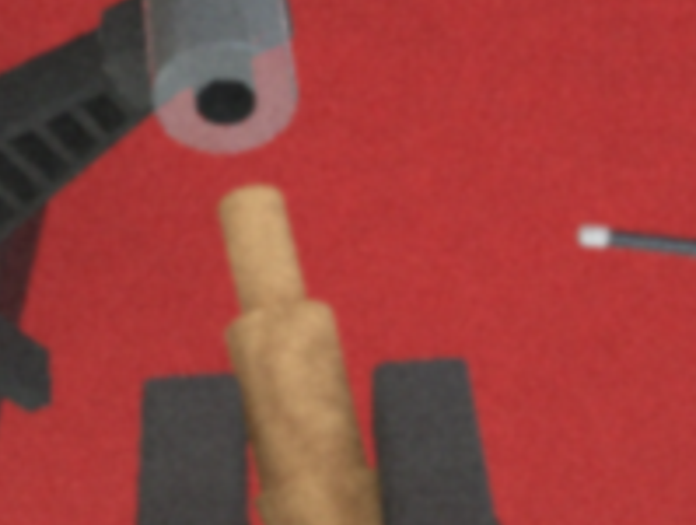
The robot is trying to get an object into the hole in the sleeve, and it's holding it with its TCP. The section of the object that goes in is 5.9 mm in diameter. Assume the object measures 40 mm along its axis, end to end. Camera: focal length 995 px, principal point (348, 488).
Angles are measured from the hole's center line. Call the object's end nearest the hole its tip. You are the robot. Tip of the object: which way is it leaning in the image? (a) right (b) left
b

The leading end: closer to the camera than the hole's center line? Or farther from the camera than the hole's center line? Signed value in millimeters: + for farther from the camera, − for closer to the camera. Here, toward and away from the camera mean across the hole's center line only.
1

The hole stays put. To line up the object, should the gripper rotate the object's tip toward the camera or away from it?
Rotate the tip 15° away from the camera.

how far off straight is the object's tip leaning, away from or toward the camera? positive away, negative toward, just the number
-15°

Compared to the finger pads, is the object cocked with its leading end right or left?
left
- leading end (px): (249, 201)
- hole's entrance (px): (225, 103)
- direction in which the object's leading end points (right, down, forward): [-0.23, -0.96, 0.15]
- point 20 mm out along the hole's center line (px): (246, 274)
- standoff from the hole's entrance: 12 mm
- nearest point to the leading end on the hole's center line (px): (237, 198)
